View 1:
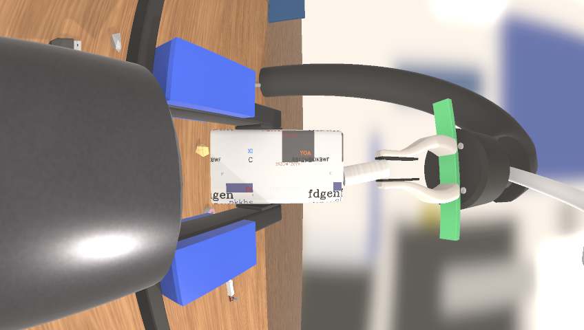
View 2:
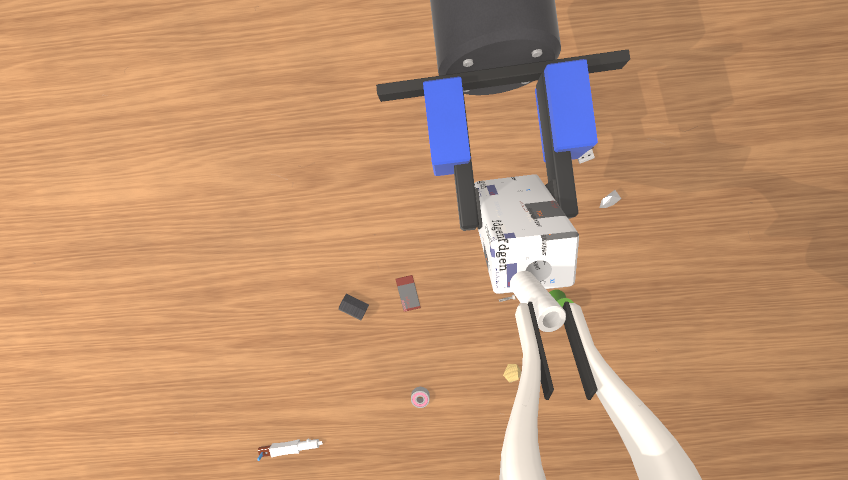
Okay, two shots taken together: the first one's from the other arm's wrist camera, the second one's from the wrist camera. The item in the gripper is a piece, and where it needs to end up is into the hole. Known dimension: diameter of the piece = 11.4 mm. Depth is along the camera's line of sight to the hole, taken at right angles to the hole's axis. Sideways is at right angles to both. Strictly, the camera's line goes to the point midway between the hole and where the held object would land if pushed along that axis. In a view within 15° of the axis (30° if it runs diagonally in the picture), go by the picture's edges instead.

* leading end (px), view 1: (342, 176)
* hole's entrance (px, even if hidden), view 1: (334, 162)
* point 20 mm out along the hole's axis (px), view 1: (365, 162)
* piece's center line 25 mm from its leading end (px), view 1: (381, 169)
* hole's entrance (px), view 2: (538, 271)
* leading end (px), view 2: (522, 282)
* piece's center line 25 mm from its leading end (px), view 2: (548, 315)
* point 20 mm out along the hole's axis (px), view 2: (551, 300)
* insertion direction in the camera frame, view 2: [0.00, -0.51, 0.86]
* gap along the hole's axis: 5.7 mm
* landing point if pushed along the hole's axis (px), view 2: (519, 274)
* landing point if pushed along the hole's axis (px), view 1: (333, 176)
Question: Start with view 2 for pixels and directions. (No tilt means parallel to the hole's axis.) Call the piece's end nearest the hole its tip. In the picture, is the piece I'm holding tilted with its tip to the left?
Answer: Yes
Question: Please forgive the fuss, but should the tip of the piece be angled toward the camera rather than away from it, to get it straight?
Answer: Yes
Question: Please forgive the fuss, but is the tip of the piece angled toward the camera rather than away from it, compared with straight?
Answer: No
